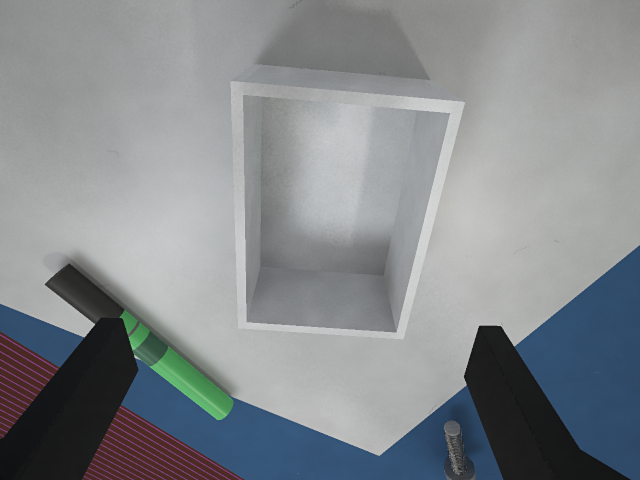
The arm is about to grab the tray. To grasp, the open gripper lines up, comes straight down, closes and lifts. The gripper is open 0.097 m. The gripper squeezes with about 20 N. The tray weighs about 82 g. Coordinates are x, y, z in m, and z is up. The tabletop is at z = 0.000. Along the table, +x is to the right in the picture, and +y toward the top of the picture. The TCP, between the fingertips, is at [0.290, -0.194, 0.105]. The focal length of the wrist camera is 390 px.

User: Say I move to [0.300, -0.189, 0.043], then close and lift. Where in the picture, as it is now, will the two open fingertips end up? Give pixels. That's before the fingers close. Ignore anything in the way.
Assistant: [214, 227] and [448, 232]

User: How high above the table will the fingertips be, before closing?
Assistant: 0.043 m

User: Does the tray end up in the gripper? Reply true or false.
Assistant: true
